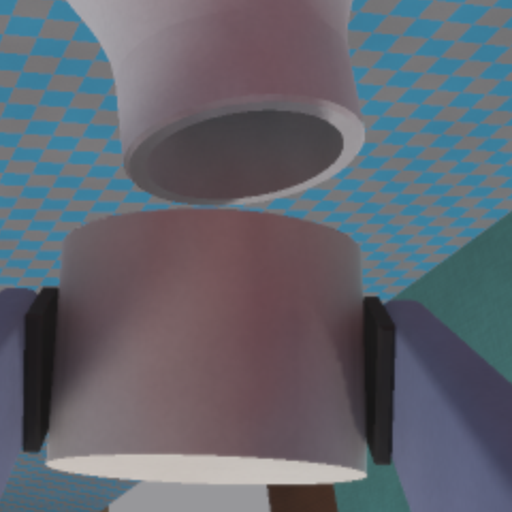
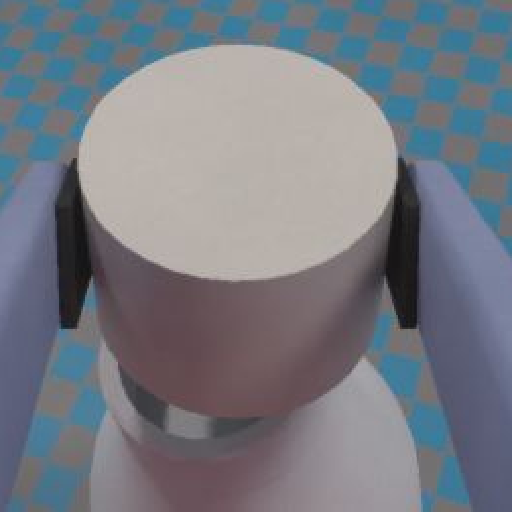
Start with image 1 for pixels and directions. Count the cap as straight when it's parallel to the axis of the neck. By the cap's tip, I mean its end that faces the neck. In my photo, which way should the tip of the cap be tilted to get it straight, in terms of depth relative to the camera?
Away from the camera
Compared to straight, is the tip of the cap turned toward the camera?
Yes
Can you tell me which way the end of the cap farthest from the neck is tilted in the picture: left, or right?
Left
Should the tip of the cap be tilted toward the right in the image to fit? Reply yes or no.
no
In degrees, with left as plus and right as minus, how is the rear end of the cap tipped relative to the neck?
+9°
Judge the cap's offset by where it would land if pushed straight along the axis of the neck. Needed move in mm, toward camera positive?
1.5 mm
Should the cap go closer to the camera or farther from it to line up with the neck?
Closer
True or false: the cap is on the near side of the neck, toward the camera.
False
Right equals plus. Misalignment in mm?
-6.1 mm
